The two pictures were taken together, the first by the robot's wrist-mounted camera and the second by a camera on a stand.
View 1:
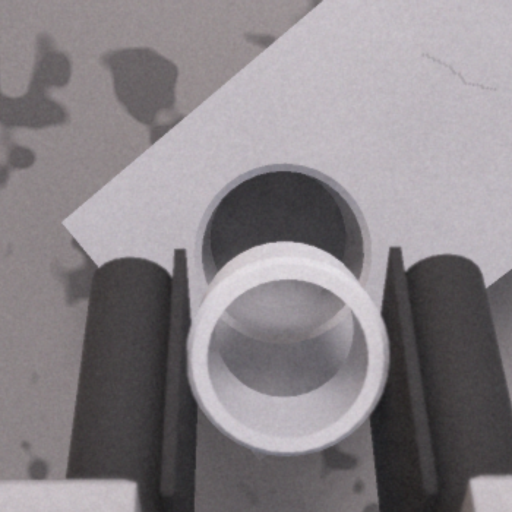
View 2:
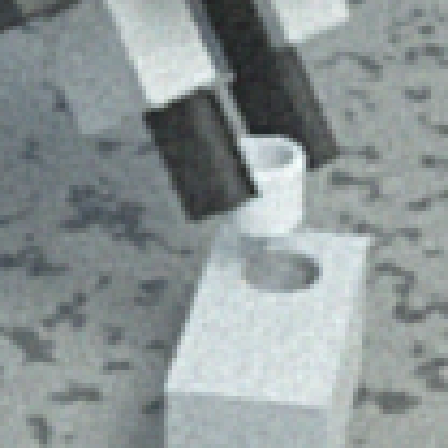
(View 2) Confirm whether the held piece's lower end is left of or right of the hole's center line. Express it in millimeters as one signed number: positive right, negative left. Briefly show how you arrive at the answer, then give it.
Leading end at (262, 214), hole at (280, 269)
Gap along the axis ≈ 11.1 mm
Pushed straight in, it lands at (262, 257)
Its miss has a component of 18.4 px left
Scale that way ≈ 4.55 px/mm
Offset = 18.4 / 4.55 = 4.0 mm
=> -4.0
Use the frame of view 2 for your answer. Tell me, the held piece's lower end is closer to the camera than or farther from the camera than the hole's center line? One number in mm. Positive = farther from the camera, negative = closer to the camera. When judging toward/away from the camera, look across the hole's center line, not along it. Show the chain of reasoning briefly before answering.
Leading end at (262, 214), hole at (280, 269)
Gap along the axis ≈ 11.1 mm
Pushed straight in, it lands at (262, 257)
Its miss has a component of 11.8 px farther from the camera
Scale that way ≈ 2.56 px/mm
Offset = 11.8 / 2.56 = 4.6 mm
=> 4.6
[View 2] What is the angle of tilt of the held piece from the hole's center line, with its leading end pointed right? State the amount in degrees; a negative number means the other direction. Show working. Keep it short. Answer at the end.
Leading end at (262, 214)
10 mm back along its center line: (263, 174)
If it were straight, that would be at (263, 175)
The difference has a component of 0.1 px right
At about 4.67 px/mm, that's 0.1 / 4.67 = 0.0 mm
Its back end leans asin(0.0 / 10) = 0° that way
=> 0
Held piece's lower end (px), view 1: (284, 330)
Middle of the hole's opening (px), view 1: (282, 255)
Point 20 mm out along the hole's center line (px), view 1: (289, 276)
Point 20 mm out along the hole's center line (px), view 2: (282, 191)
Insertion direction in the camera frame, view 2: [0.01, 0.78, 0.63]
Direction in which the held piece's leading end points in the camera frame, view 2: [0.01, 0.78, 0.62]
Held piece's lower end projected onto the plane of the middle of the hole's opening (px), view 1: (281, 313)
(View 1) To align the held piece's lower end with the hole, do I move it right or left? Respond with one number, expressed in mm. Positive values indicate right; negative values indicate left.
0.1
